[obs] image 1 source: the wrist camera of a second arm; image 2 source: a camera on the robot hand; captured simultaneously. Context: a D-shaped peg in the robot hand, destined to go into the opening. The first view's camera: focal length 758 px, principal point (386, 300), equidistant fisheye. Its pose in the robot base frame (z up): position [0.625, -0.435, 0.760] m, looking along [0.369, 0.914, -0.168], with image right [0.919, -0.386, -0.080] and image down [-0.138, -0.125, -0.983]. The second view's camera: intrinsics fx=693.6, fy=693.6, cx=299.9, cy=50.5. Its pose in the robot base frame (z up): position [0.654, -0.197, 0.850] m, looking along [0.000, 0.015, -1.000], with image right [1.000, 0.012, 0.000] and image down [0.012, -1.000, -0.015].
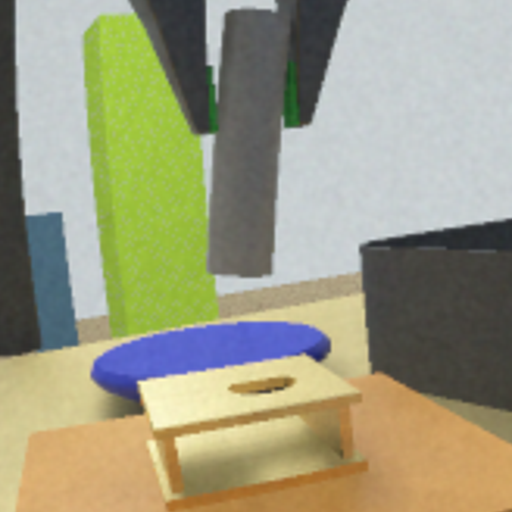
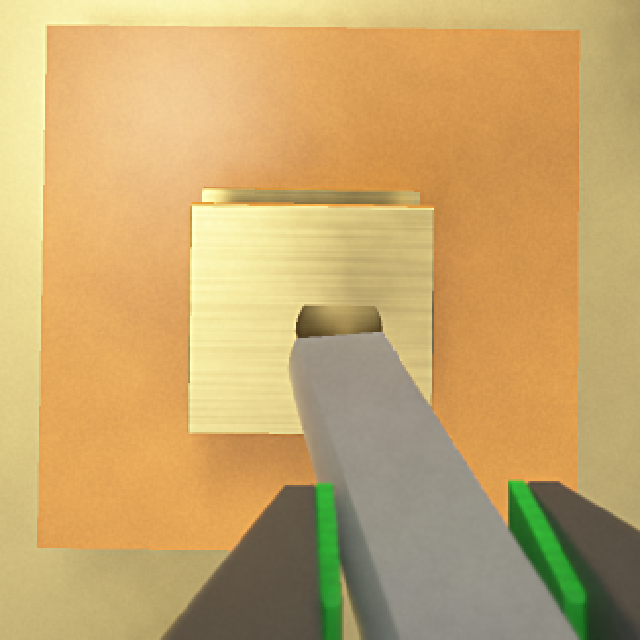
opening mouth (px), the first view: (262, 384)
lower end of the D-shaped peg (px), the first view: (239, 273)
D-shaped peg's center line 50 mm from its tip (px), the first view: (252, 76)
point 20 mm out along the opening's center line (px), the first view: (253, 307)
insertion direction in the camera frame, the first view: [0.08, 0.98, 0.17]
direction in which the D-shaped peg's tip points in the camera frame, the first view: [-0.07, 0.99, 0.14]
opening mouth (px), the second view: (339, 331)
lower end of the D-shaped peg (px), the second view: (340, 364)
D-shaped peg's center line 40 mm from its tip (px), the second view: (420, 544)
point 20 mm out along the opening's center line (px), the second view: (345, 376)
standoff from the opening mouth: 28.3 mm
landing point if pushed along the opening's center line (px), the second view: (332, 303)
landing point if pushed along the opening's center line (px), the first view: (251, 380)
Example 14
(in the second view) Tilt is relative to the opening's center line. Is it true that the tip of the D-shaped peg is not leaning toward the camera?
No
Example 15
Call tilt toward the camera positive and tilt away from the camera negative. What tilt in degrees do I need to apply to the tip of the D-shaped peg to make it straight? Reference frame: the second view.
-3.1°
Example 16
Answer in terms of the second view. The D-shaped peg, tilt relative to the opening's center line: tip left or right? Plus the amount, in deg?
left, 8.3°
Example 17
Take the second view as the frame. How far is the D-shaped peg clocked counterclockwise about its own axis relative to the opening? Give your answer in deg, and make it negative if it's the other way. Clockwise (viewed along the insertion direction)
1.5
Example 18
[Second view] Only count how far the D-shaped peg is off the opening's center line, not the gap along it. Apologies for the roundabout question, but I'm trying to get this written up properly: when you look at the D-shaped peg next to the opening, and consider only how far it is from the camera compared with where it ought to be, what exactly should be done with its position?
Move it farther from the camera
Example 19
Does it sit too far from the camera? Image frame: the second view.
No.
